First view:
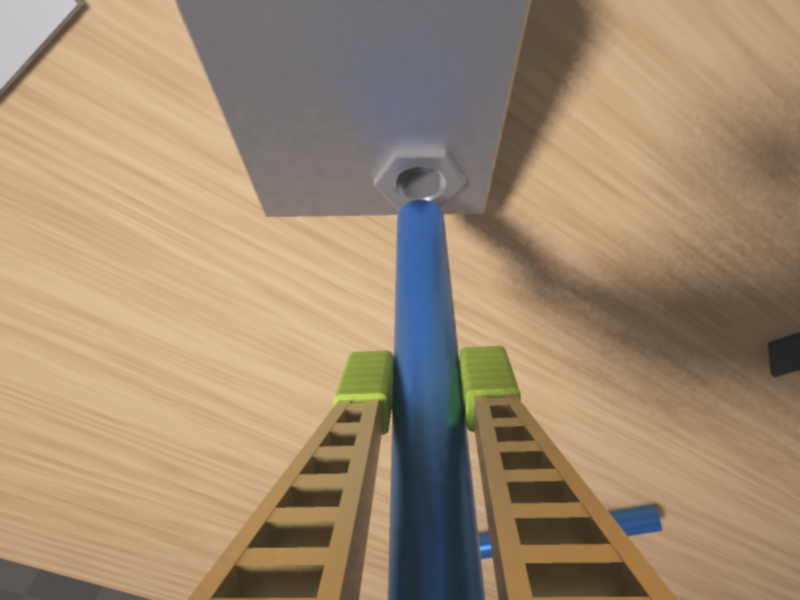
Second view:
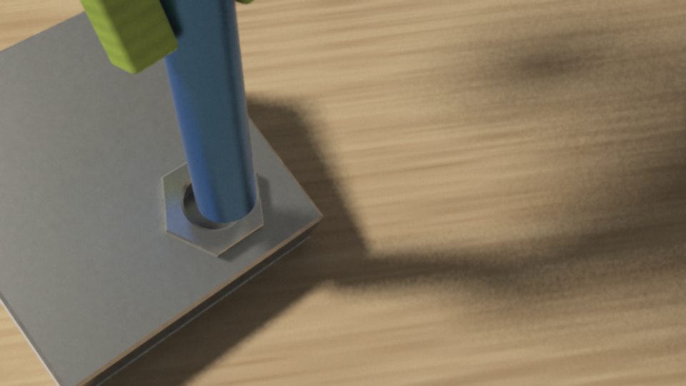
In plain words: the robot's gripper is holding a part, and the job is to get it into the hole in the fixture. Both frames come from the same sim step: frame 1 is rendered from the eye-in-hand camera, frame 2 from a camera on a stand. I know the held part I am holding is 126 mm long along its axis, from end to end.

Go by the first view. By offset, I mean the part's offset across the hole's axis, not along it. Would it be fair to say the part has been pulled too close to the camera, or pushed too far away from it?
pushed
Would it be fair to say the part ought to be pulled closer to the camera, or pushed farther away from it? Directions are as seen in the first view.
pulled
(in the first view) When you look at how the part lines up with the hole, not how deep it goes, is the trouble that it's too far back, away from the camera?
Yes
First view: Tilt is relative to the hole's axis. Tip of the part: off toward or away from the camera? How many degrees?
Away, 20.5°
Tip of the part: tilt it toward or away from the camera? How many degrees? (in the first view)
Toward, 20.5°
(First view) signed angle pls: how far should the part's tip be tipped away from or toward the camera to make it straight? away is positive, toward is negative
-20.5°
